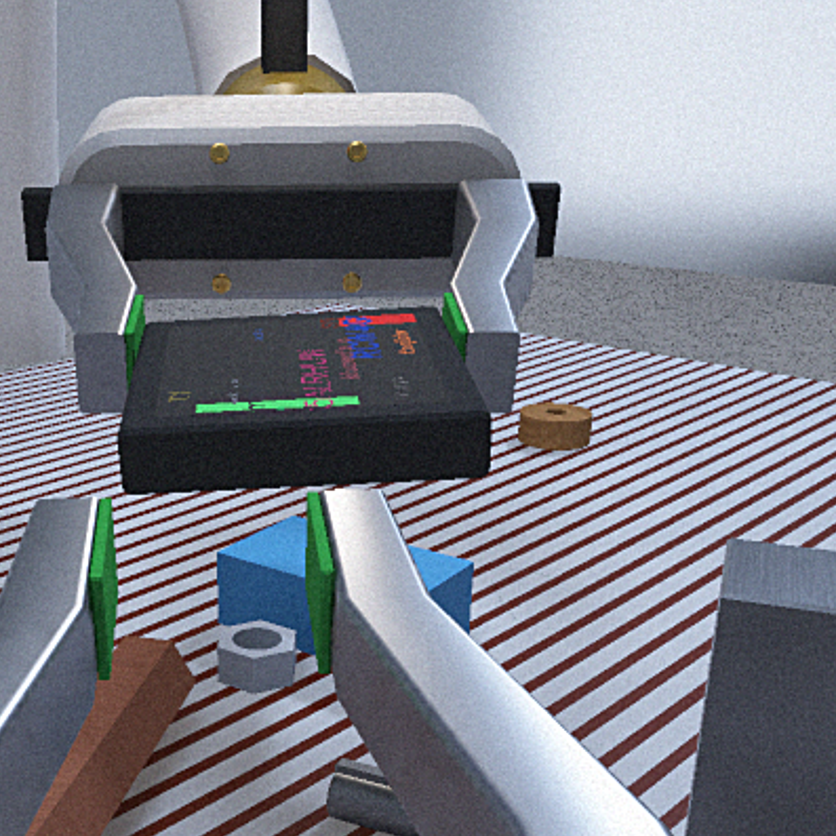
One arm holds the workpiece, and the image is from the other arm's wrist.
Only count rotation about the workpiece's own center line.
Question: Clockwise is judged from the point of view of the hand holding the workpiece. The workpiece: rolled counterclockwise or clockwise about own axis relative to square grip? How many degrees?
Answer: clockwise, 3°
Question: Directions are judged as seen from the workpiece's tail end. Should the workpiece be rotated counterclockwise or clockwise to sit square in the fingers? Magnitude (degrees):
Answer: counterclockwise, 3°
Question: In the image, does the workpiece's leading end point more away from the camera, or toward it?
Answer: toward
